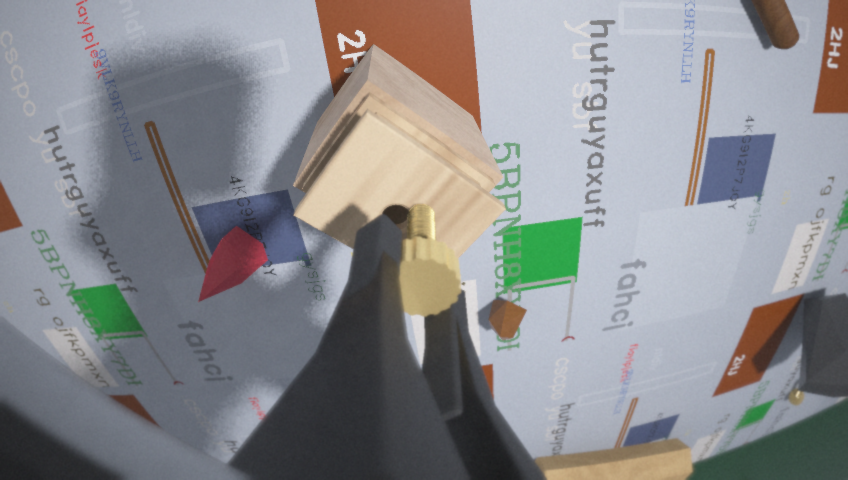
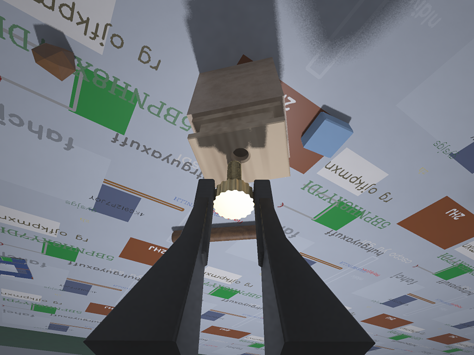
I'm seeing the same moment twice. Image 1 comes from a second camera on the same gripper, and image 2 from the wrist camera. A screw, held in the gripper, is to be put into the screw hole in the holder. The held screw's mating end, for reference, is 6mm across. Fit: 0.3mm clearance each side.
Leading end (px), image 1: (421,214)
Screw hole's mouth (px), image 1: (395,219)
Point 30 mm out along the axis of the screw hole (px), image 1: (400,312)
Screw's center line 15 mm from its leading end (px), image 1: (421,258)
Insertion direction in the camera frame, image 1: [-0.07, -0.57, 0.82]
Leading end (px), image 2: (234,165)
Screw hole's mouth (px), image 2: (240,155)
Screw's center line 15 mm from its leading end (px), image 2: (234,189)
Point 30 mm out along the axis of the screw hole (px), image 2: (241,213)
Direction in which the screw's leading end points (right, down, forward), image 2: [0.00, -0.61, 0.79]
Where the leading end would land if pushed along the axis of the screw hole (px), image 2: (234,165)
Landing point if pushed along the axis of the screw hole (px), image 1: (421,213)
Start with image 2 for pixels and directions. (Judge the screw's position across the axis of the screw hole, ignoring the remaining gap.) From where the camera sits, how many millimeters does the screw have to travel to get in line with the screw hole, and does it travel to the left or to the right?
2.6 mm, to the right
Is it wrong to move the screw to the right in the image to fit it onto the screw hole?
No
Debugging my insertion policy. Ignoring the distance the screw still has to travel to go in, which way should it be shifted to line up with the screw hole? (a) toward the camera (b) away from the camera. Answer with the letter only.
a
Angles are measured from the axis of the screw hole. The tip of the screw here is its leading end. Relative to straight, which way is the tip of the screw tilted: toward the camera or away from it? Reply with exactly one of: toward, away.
away
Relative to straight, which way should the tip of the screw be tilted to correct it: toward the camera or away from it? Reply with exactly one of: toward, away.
toward
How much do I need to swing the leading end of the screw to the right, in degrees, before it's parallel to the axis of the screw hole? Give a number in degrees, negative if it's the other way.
-0.1
